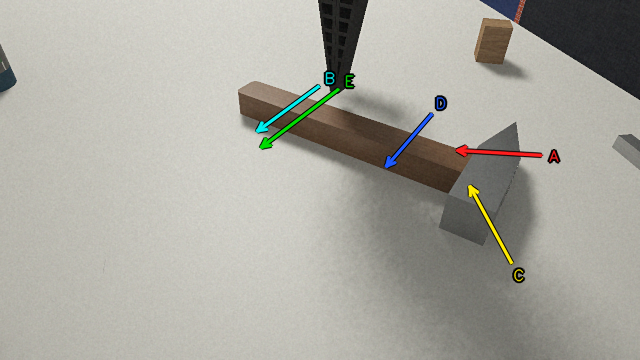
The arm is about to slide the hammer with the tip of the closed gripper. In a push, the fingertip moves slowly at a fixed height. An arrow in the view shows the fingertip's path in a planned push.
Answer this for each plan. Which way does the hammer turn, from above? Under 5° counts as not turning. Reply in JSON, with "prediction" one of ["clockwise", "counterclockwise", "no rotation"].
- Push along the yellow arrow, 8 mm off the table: {"prediction": "clockwise"}
